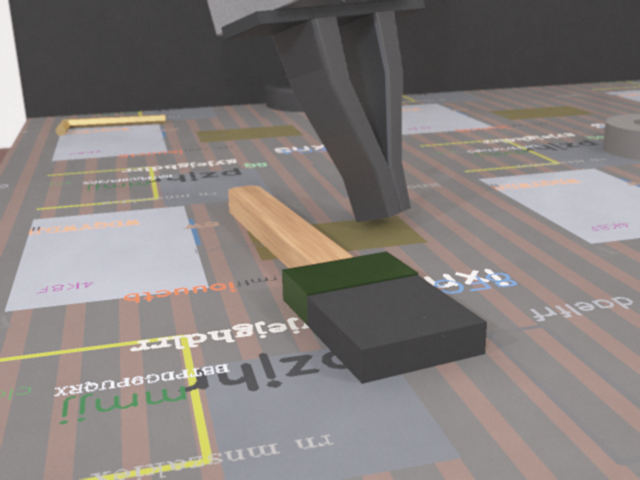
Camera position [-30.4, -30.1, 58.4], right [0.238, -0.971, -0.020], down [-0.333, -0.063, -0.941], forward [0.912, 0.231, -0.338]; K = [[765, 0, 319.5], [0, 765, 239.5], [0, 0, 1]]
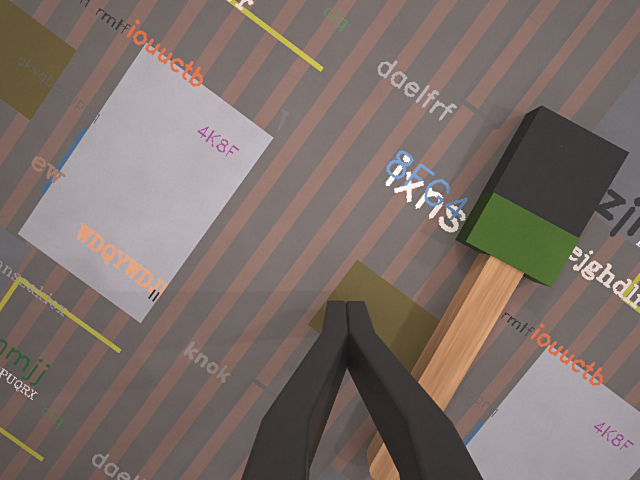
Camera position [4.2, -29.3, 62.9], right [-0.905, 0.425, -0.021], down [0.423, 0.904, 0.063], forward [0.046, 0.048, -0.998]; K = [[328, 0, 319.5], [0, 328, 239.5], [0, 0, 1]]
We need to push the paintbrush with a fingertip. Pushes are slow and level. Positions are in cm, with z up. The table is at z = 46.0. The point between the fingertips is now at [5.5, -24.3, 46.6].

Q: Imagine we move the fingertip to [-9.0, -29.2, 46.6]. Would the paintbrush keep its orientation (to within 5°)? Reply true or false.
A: false

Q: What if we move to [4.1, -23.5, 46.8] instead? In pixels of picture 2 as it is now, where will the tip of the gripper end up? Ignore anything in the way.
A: [378, 324]
